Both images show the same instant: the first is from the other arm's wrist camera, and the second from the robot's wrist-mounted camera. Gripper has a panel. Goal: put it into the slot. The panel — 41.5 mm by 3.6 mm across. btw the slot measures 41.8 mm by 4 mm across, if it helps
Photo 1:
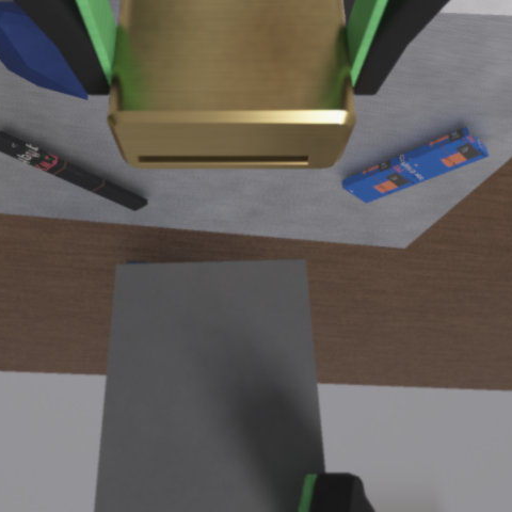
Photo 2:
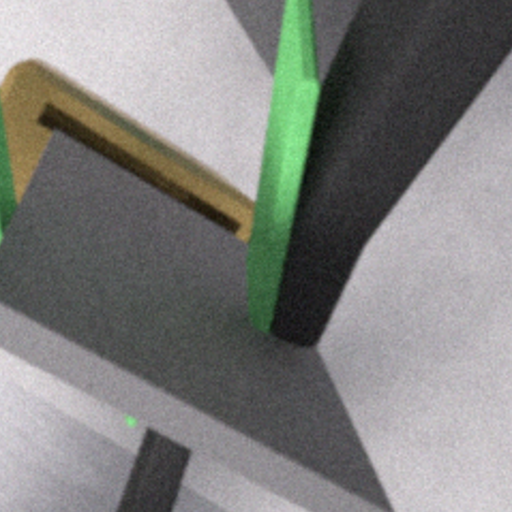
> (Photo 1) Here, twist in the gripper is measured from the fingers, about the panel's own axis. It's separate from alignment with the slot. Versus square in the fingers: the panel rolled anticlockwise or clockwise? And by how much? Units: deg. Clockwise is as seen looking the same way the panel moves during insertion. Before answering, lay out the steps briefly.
Across its tip, its midline runs from [118, 266] to [304, 261]
Square in the fingers, that would run from [139, 281] to [296, 243]
So it's rolled about 30° clockwise
So: 30° clockwise
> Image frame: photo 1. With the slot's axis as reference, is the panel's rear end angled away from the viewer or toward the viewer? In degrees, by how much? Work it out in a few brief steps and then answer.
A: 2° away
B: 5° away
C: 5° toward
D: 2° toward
If it were straight, the panel would be seen about 75° from end-on
It's seen about 70° from end-on
Its rear end leans 75 - 70 = 5° toward the viewer, so its tip points away from the viewer
So: C
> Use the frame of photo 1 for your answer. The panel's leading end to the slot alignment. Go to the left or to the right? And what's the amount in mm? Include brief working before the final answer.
Tip at [211, 263], slot at [222, 160]
Gap along the axis ≈ 26.3 mm
Pushed straight in, it lands at [212, 158]
Its miss has a component of 9.8 px to the left
Scale that way ≈ 4.11 px/mm
Offset = 9.8 / 4.11 = 2.4 mm
So: 2.4 mm right
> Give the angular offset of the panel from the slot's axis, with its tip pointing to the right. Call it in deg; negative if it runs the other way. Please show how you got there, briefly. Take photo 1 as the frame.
Tip at [211, 263]
30 mm back along its center line: [211, 410]
If it were straight, that would be at [208, 411]
The difference has a component of 2.8 px to the right
At about 5.09 px/mm, that's 2.8 / 5.09 = 0.6 mm
Its rear end leans asin(0.6 / 30) = 1° that way, so its tip points to the left
So: -1
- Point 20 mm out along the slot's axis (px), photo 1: [222, 238]
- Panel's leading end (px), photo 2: [163, 206]
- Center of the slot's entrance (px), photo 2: [142, 175]
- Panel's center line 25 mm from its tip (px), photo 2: [167, 242]
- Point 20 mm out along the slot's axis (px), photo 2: [150, 188]
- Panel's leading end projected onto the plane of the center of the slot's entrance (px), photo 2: [150, 186]
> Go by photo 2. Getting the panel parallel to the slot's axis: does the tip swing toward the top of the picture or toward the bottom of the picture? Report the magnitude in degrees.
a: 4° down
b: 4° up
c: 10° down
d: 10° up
a
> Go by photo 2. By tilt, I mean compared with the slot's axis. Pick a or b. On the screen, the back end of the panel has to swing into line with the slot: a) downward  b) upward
b
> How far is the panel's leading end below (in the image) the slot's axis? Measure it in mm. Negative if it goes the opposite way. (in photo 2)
2.0
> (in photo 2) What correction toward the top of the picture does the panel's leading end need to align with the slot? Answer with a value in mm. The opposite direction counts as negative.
2.0
